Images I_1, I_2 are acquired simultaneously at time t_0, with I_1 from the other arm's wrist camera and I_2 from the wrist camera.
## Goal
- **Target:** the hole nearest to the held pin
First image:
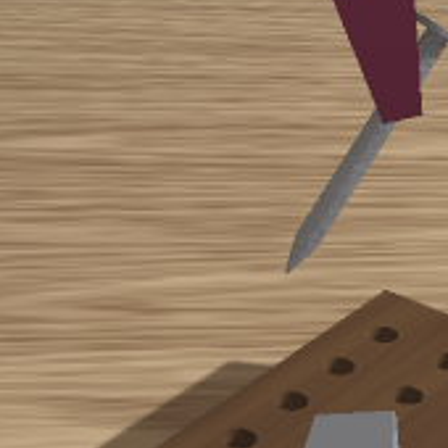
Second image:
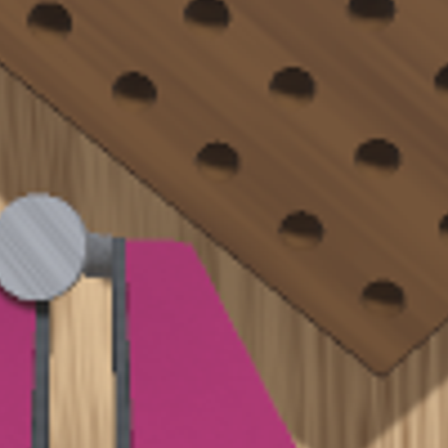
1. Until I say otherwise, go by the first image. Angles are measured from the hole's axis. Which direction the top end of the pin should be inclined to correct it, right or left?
It should be inclined to the left.
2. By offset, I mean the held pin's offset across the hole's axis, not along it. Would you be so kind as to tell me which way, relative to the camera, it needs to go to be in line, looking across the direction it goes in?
Toward the camera
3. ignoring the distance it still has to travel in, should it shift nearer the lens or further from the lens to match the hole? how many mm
nearer the lens, 0.9 mm
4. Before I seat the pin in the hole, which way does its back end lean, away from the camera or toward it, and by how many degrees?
Away from the camera, by 19 degrees.
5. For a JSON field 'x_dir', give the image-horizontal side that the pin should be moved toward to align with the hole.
right
